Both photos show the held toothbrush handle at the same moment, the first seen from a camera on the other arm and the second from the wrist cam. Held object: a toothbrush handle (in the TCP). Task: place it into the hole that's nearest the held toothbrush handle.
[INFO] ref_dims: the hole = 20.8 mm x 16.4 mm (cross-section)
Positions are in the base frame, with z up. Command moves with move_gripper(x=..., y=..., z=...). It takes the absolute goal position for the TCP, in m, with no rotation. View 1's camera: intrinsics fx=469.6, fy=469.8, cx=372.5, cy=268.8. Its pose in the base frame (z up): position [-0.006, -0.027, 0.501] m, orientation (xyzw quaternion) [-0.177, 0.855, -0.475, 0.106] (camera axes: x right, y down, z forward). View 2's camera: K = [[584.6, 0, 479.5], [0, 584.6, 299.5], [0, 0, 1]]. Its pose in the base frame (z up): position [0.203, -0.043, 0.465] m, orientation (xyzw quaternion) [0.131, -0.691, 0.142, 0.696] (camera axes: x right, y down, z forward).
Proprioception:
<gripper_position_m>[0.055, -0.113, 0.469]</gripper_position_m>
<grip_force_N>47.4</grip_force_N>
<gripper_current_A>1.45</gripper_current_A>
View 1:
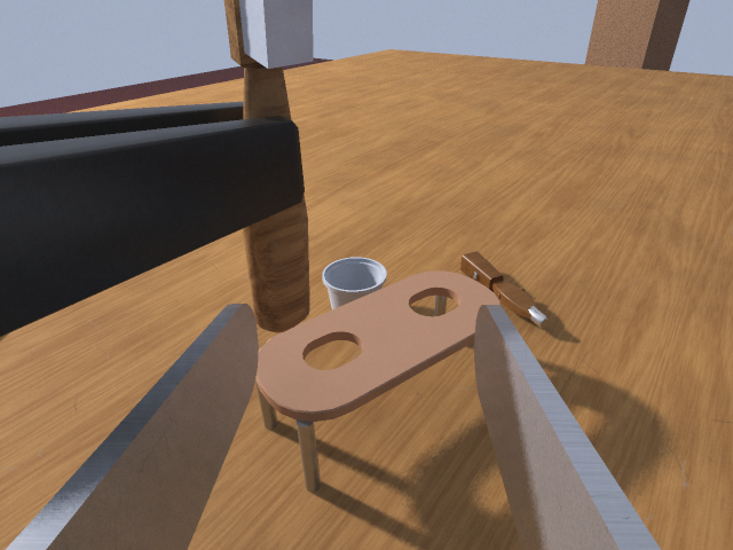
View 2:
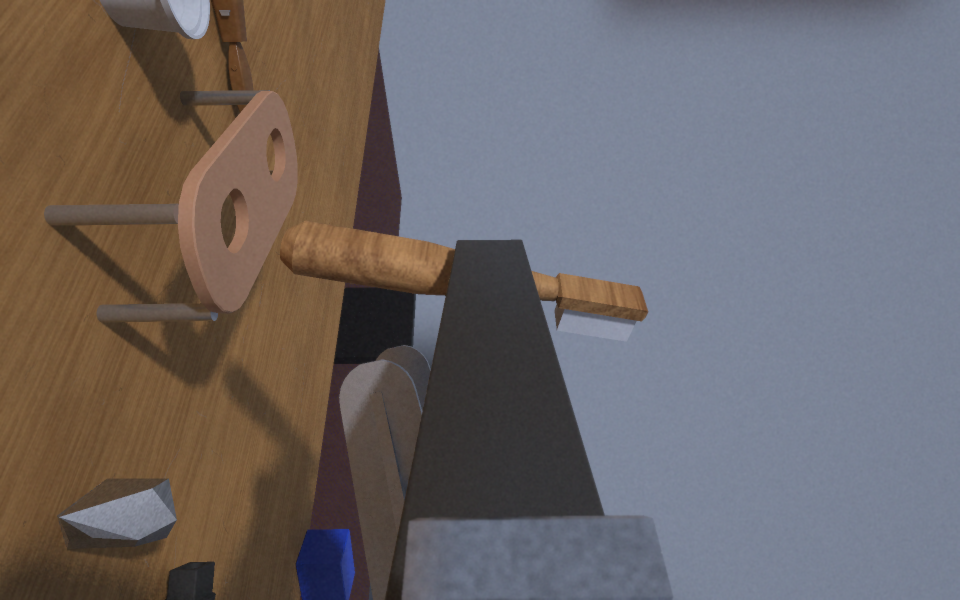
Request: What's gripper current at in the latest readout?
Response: 1.45 A

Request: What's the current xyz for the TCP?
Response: [0.055, -0.113, 0.469]
